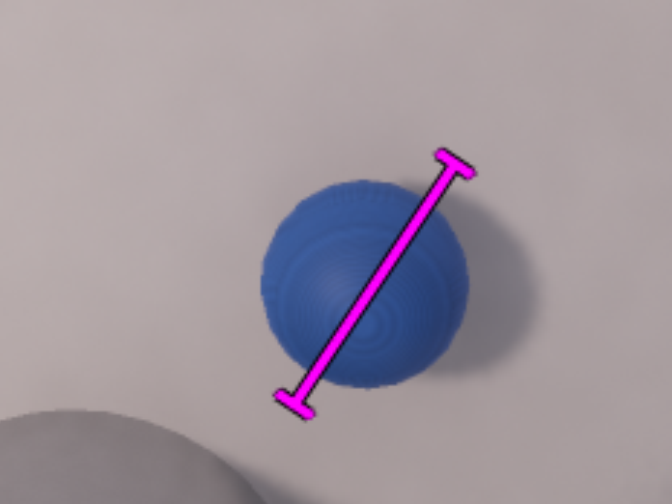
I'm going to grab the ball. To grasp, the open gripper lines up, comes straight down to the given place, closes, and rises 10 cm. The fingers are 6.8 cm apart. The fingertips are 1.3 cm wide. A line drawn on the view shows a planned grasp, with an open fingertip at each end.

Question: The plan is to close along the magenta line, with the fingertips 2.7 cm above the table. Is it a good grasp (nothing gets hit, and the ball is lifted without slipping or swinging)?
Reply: Yes
